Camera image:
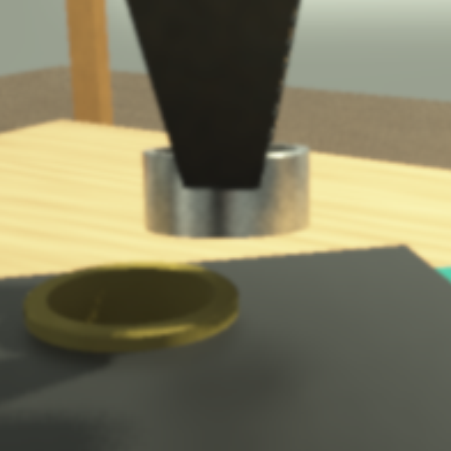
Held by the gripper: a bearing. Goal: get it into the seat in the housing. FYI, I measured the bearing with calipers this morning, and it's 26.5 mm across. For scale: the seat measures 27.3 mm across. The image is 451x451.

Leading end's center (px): [227, 225]
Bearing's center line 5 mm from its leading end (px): [226, 194]
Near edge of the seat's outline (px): [129, 325]
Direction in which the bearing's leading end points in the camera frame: [0.01, 0.97, 0.23]
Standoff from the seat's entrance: 10.5 mm
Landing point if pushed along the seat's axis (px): [228, 288]
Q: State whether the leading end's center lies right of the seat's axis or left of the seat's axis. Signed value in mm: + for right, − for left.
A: 15.8
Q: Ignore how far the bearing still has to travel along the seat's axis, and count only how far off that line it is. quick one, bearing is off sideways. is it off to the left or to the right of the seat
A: to the right
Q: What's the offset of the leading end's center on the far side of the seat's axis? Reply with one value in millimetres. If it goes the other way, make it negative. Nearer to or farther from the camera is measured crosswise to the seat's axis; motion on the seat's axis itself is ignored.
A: 1.1
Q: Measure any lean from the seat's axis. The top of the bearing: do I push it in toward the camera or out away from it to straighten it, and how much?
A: In toward the camera, 7.7 degrees
